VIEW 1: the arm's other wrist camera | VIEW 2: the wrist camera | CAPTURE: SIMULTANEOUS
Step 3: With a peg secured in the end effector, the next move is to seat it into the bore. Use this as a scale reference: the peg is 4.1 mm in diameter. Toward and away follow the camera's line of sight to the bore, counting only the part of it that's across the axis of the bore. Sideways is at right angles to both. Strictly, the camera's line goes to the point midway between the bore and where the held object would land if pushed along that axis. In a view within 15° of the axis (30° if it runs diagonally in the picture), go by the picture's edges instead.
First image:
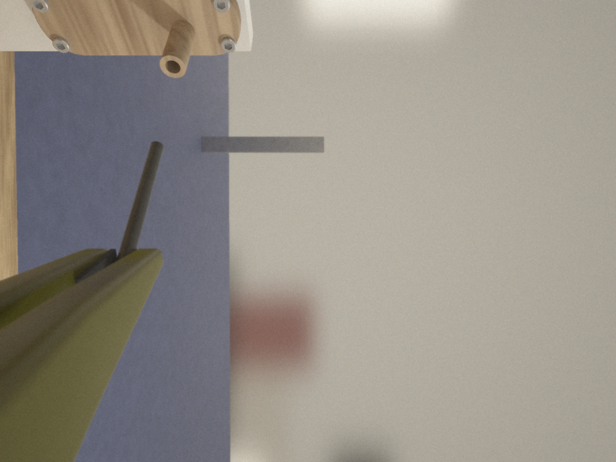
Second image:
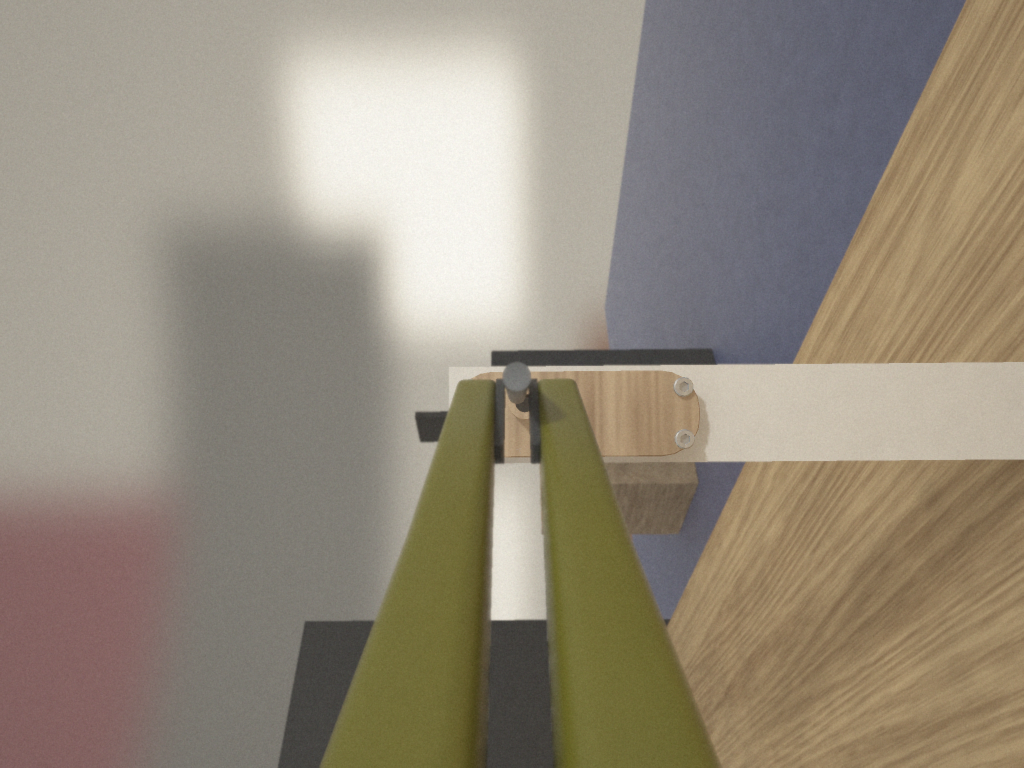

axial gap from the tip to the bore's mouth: 40.2 mm
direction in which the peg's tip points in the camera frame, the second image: [0.01, 0.06, 1.00]
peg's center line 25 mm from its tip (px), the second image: (516, 389)
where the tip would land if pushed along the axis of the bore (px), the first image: (179, 68)
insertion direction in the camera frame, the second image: [0.01, 0.06, 1.00]
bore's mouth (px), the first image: (172, 66)
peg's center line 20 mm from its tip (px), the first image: (143, 195)
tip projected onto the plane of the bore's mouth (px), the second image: (516, 401)
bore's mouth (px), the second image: (524, 402)

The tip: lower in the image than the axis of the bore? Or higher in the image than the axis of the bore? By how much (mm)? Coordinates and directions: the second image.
0.5 mm higher
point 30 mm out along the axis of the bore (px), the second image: (526, 399)

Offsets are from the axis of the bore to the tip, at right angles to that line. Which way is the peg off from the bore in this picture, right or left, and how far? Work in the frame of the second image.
Left, 2.2 mm

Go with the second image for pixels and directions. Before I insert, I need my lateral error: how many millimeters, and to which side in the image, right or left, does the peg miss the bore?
2.2 mm, left
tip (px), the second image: (516, 395)
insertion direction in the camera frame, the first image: [0.00, -0.83, 0.56]
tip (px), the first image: (157, 145)
